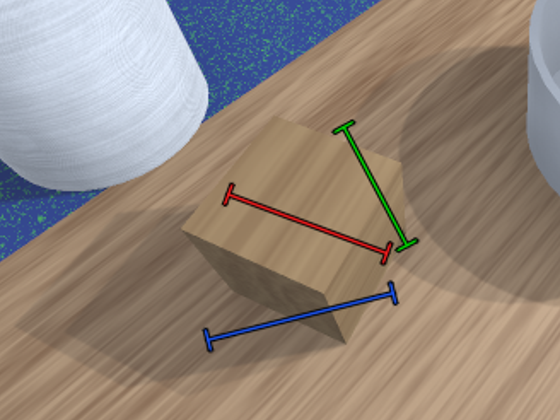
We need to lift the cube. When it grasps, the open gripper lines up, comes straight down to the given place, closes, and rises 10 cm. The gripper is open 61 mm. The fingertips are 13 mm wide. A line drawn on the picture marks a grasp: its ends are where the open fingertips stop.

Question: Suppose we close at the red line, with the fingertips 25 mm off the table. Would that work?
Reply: Yes
